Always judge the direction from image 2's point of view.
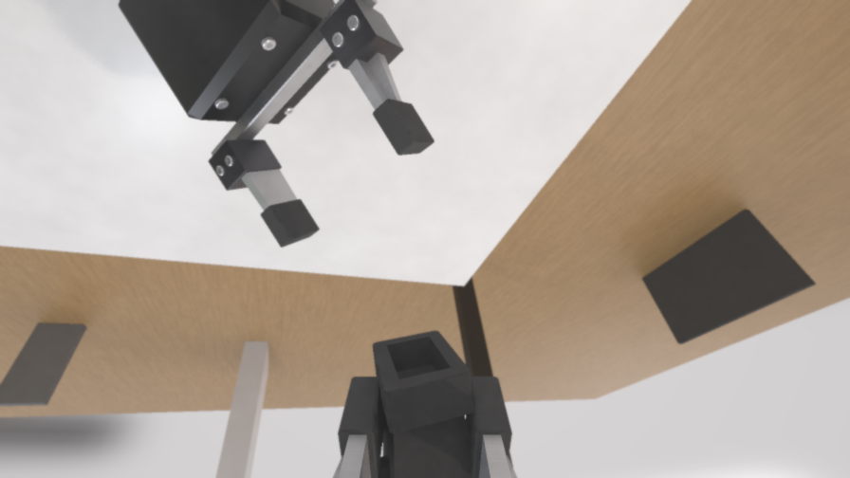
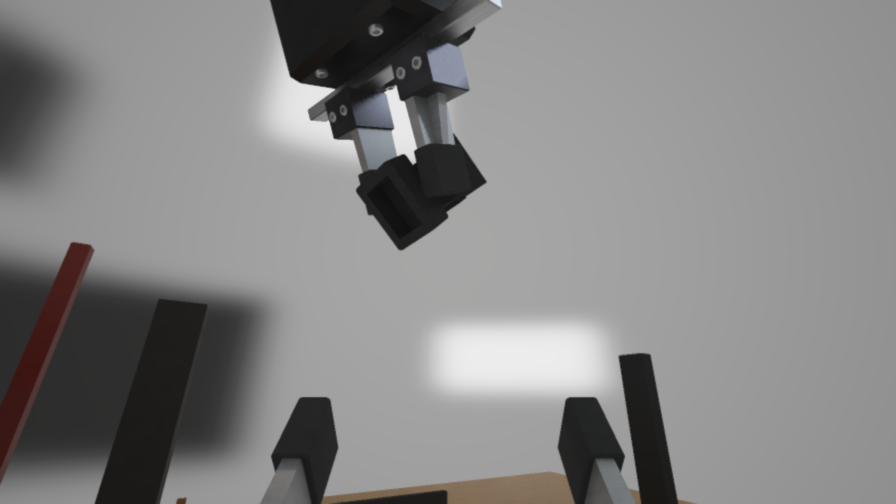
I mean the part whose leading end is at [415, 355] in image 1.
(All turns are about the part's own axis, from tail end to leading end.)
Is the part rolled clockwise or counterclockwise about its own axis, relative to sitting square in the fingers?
Counterclockwise
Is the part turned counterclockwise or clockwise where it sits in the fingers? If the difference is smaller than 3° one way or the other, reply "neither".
Counterclockwise
